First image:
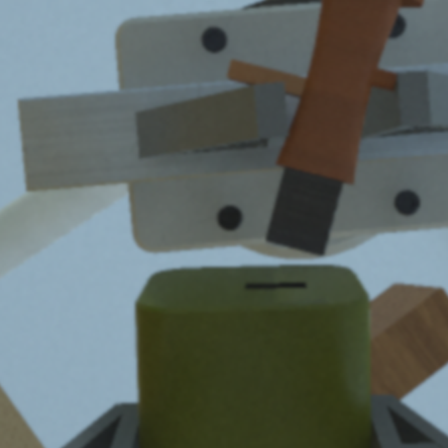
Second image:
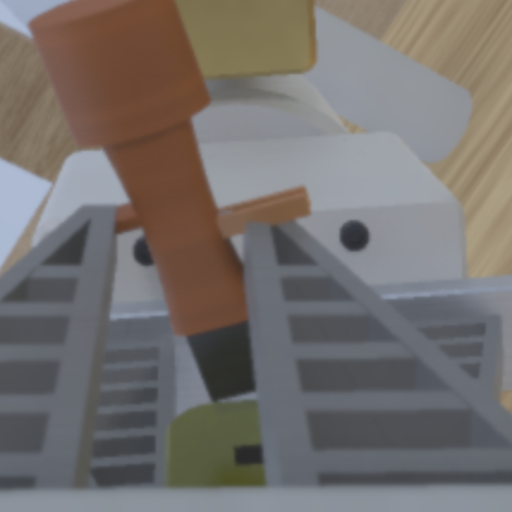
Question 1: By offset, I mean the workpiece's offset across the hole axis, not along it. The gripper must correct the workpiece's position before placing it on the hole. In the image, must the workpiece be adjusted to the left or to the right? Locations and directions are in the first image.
To the left
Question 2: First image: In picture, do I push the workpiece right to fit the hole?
No
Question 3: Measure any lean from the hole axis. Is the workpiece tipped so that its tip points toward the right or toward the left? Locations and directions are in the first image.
Its tip points toward the left.
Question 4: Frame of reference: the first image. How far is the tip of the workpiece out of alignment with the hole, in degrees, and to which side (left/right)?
16.0 degrees, left
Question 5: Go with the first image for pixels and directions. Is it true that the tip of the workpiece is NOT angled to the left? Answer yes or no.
no
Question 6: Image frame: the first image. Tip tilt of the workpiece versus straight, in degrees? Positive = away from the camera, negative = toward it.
-7.1°
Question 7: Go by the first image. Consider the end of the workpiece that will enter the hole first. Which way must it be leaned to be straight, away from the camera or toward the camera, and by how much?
Away from the camera, 7.1°
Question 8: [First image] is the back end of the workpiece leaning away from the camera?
yes
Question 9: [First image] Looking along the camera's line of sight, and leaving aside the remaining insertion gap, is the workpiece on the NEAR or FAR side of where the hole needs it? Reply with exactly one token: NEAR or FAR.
NEAR
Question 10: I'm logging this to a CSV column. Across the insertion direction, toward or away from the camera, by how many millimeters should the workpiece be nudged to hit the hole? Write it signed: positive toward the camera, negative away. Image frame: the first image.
-4
